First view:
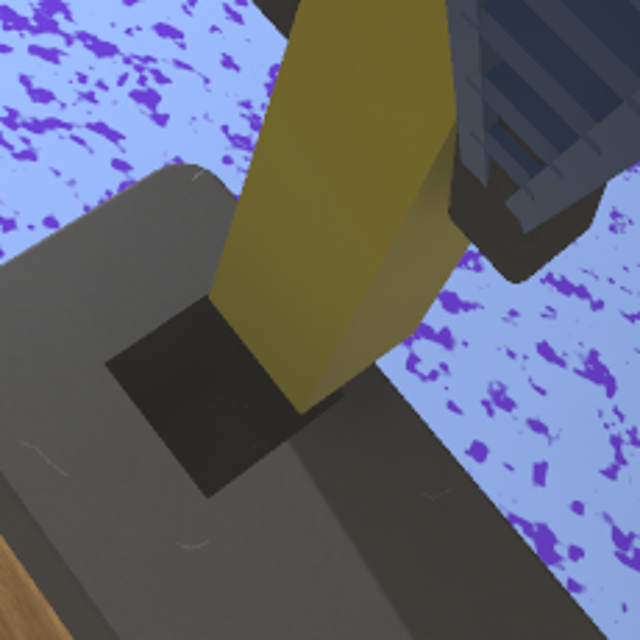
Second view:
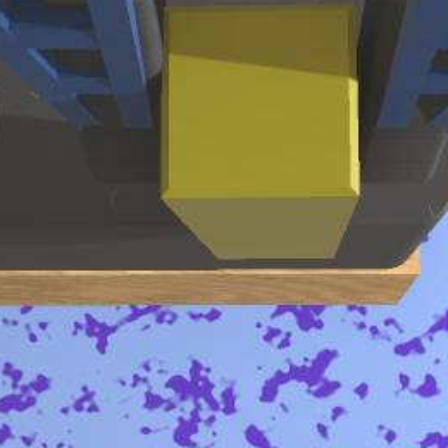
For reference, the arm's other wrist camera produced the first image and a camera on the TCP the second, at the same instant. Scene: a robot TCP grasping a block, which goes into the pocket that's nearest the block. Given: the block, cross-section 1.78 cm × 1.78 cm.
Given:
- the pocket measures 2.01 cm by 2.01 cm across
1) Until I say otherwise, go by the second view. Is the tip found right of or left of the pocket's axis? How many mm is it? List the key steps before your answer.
Tip at [275, 201], pocket at [276, 128]
Gap along the axis ≈ 1.5 mm
Pushed straight in, it lands at [275, 203]
Its miss has a component of 2.2 px left
Scale that way ≈ 6.31 px/mm
Offset = 2.2 / 6.31 = 0.3 mm
Answer: 0.3 mm left
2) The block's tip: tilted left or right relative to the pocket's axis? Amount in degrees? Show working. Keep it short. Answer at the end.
Tip at [275, 201]
50 mm back along its center line: [266, 145]
If it were straight, that would be at [283, 105]
The difference has a component of 17.4 px left
At about 8.97 px/mm, that's 17.4 / 8.97 = 1.9 mm
Its back end leans asin(1.9 / 50) = 2° that way, so its tip points right
Answer: 2° right
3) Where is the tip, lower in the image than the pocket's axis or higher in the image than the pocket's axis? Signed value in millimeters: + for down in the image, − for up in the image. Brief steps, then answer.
Tip at [275, 201], pocket at [276, 128]
Gap along the axis ≈ 1.5 mm
Pushed straight in, it lands at [275, 203]
Its miss has a component of 75.6 px down in the image
Scale that way ≈ 6.11 px/mm
Offset = 75.6 / 6.11 = 12.4 mm
Answer: 12.4
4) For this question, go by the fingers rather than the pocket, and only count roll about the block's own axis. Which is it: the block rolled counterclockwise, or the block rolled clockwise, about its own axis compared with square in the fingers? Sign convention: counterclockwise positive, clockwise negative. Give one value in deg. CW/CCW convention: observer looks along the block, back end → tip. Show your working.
Across its tip, its midline runs from [223, 202] to [327, 201]
Square in the fingers, that would run from [223, 202] to [327, 201]
So it's rolled about 0°
Answer: 0
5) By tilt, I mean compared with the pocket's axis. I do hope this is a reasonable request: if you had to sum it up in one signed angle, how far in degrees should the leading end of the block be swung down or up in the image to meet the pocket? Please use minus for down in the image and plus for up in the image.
-5°
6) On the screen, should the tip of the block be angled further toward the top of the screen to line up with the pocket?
No
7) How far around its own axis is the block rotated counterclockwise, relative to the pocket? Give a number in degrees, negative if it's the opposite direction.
0
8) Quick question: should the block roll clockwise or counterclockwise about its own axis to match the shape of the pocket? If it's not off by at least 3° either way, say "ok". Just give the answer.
ok
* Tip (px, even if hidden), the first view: [311, 318]
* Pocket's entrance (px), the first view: [225, 379]
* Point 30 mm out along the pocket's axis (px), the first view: [240, 270]
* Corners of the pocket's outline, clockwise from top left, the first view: [103, 363], [242, 270], [345, 395], [207, 499]
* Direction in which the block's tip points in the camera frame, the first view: [-0.24, 0.52, 0.82]
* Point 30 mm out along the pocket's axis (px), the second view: [281, 65]
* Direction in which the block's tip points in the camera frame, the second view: [0.05, 0.15, 0.99]
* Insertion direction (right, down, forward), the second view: [0.01, 0.24, 0.97]
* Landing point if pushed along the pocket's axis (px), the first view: [309, 323]
